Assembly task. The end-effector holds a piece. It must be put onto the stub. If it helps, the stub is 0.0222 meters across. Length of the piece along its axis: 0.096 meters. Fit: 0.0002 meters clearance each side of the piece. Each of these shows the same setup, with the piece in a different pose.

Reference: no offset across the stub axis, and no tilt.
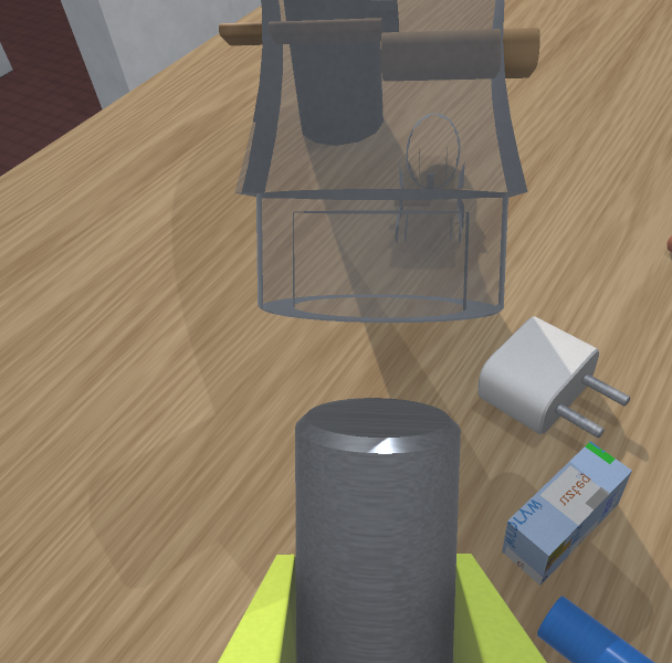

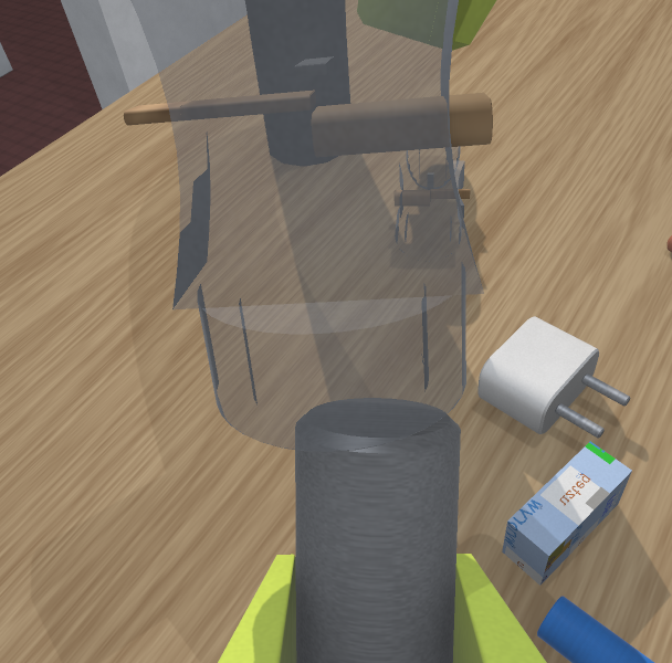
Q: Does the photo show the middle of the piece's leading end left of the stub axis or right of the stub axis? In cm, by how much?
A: 0.49 cm left
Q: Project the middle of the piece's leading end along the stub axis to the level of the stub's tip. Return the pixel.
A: (339, 423)

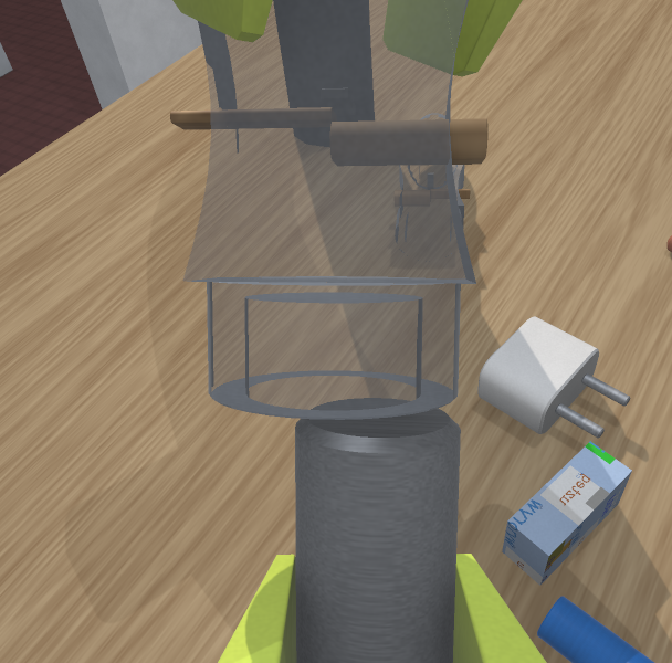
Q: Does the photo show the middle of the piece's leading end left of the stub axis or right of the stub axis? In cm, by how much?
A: 0.59 cm left
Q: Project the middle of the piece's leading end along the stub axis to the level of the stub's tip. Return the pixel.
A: (333, 422)

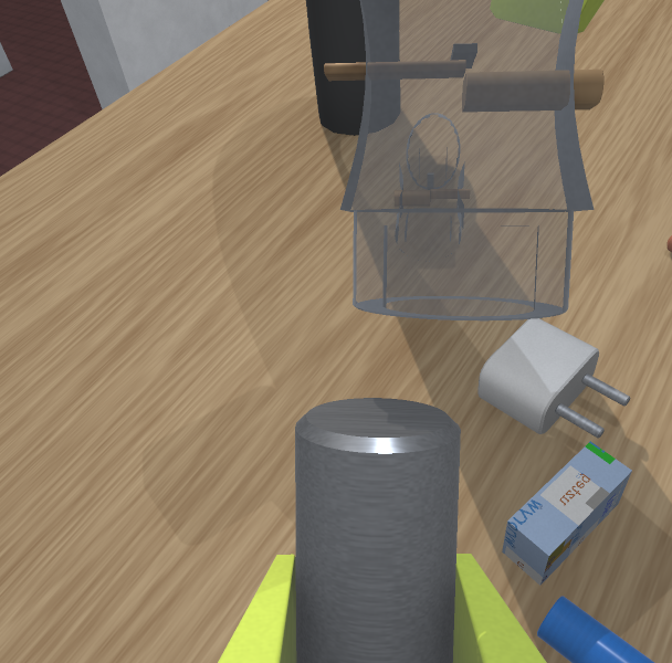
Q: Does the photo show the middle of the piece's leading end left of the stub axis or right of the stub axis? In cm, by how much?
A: 1.09 cm right
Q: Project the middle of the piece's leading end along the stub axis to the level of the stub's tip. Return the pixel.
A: (454, 391)

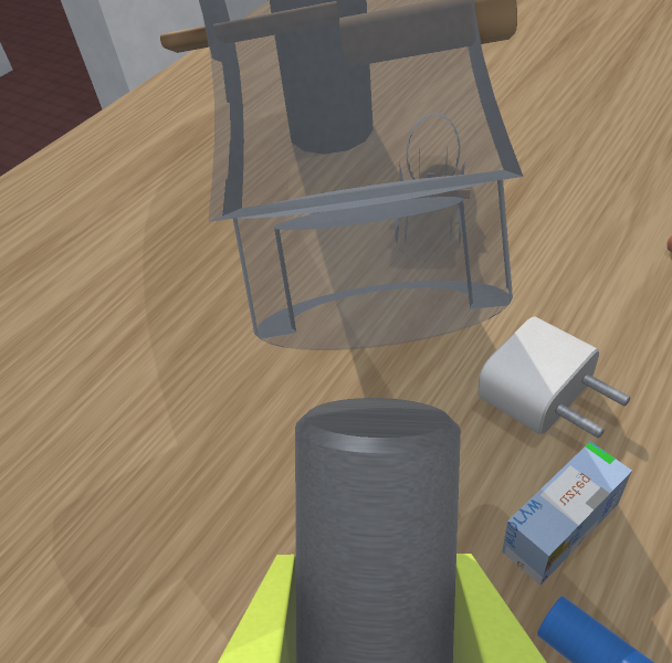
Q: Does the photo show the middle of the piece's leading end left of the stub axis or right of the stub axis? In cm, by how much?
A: 0.02 cm right
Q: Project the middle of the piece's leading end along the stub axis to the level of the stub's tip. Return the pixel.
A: (378, 427)

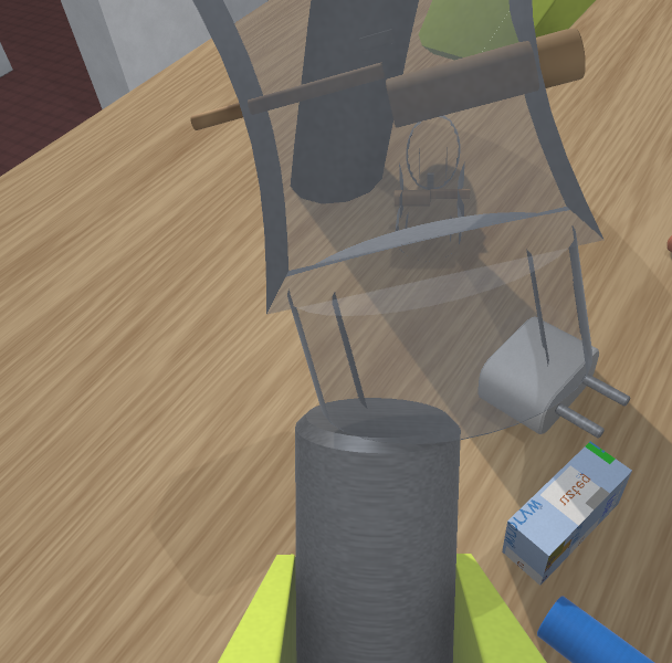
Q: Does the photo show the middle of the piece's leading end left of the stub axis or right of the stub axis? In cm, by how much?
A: 0.89 cm right
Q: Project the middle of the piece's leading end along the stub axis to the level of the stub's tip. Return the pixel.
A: (447, 439)

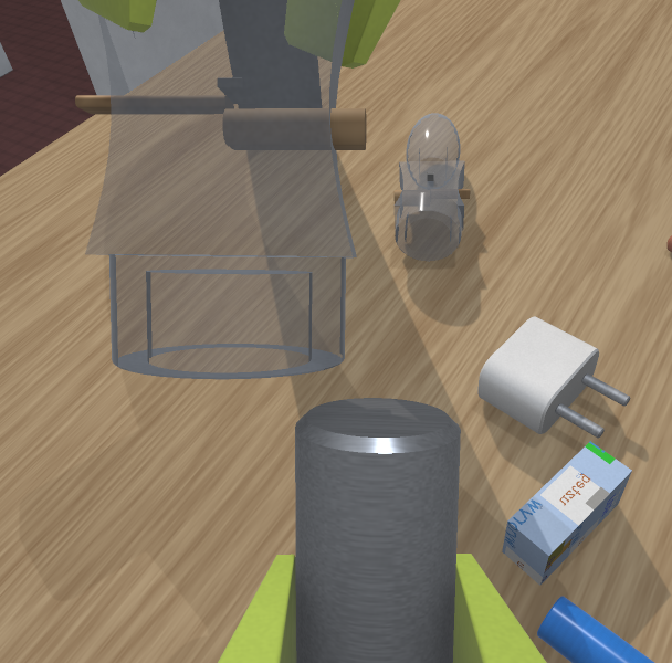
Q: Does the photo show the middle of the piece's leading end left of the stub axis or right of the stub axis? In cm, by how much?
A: 2.00 cm left
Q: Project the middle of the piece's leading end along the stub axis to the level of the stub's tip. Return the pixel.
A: (232, 406)

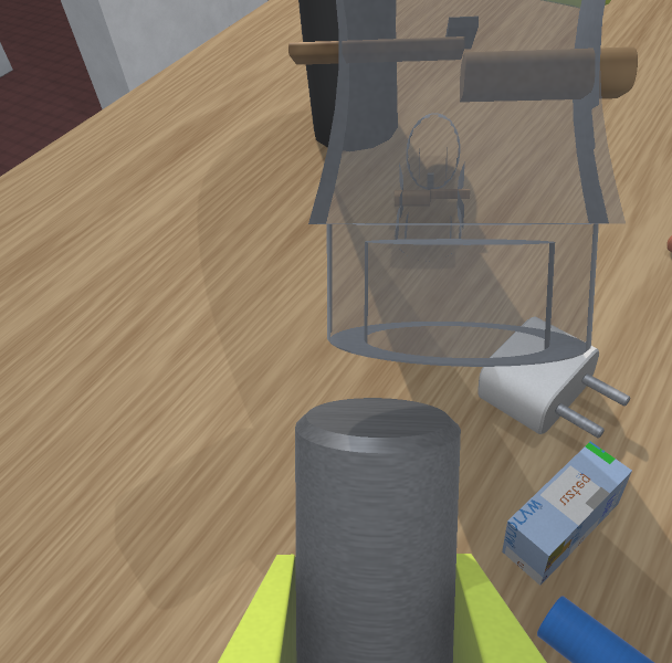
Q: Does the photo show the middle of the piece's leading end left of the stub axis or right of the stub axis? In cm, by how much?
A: 0.97 cm right
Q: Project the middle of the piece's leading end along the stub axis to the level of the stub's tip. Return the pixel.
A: (451, 427)
